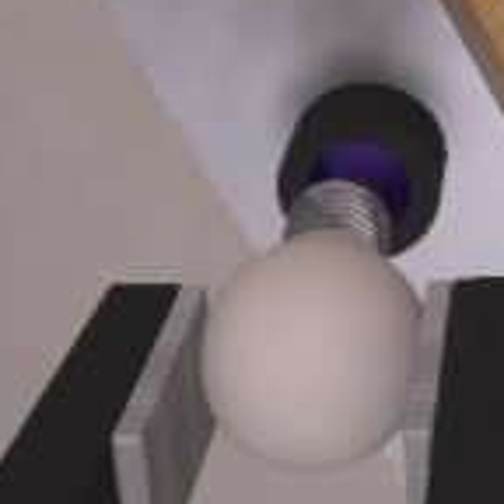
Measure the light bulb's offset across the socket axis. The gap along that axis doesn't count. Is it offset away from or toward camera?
Toward
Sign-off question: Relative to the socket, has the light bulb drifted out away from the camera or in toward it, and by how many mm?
In toward the camera, 5.2 mm
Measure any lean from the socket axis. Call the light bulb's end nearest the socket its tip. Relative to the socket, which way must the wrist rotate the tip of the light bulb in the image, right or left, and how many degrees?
Right, 3 degrees
